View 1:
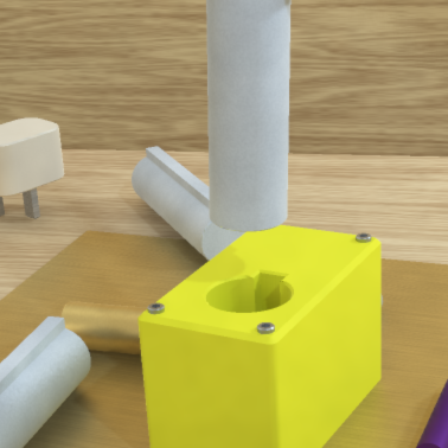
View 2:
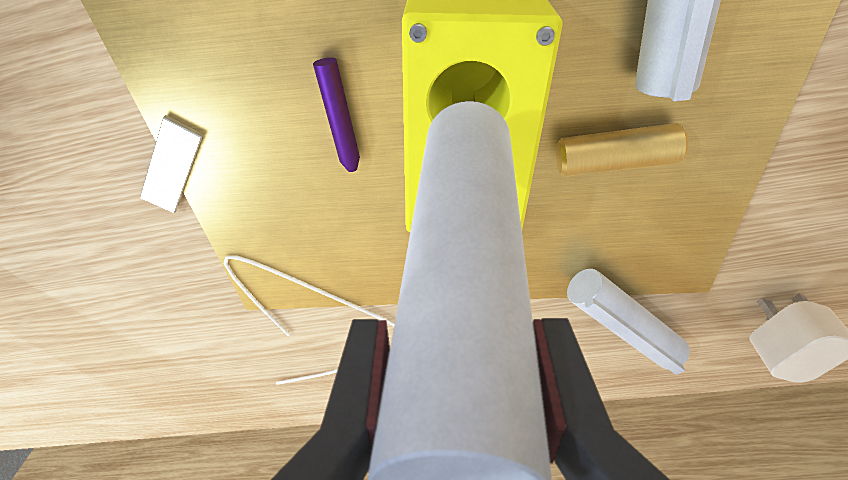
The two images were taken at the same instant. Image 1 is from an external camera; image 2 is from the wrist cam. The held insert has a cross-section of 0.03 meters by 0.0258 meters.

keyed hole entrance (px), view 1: [248, 293]
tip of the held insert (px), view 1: [248, 217]
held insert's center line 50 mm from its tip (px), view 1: [248, 69]
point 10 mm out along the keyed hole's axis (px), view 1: [247, 266]
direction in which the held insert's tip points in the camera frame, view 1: [0.03, 0.88, 0.47]
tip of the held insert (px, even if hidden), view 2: [468, 140]
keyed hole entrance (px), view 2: [469, 103]
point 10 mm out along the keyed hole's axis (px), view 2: [470, 115]
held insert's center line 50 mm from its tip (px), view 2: [465, 245]
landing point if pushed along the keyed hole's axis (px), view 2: [465, 103]
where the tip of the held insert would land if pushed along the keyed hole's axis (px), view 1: [252, 293]
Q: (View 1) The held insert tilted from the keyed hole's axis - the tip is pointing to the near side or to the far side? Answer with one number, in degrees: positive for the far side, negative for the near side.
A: 1
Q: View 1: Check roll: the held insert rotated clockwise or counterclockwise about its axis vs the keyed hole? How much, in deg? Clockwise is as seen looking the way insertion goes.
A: counterclockwise, 2°
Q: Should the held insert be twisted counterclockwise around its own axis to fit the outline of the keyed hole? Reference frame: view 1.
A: no
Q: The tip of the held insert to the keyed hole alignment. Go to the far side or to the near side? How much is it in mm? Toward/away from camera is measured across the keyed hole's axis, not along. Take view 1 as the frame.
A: far side, 0.7 mm
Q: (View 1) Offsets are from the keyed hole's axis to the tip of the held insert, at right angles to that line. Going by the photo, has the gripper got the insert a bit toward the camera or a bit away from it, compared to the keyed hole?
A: A bit toward the camera, 0.7 mm.
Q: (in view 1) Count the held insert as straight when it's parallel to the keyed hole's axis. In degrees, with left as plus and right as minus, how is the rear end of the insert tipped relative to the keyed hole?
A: -3°
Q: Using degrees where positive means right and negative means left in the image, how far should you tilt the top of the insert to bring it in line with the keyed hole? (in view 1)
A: -3°
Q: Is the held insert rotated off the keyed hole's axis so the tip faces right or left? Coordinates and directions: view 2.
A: right
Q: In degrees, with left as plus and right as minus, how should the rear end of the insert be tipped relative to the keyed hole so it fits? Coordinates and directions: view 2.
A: -3°
